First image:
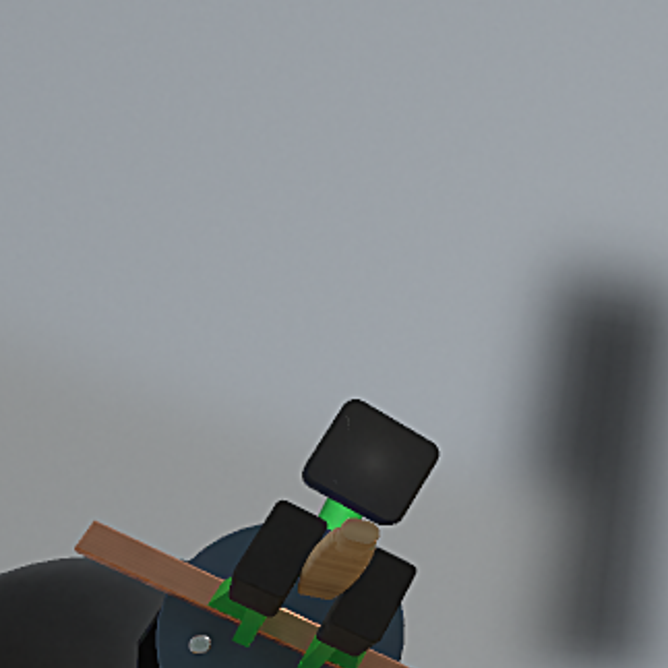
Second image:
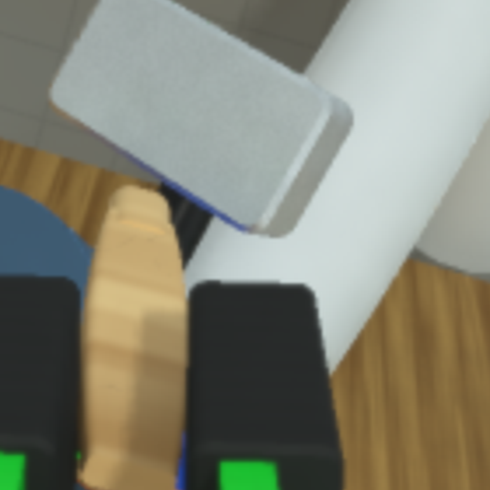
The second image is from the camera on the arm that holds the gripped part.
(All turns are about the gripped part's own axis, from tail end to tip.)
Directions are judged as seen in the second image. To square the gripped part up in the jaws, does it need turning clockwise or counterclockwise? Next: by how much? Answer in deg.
Counterclockwise, 15 degrees

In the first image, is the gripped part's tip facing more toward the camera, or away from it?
Toward

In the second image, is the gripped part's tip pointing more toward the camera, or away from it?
Away

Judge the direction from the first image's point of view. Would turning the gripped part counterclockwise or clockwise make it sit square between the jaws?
Clockwise

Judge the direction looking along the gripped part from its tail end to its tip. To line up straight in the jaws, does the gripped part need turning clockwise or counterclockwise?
Counterclockwise

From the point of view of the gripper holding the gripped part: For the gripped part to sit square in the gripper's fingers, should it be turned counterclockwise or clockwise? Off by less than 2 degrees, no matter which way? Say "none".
Counterclockwise
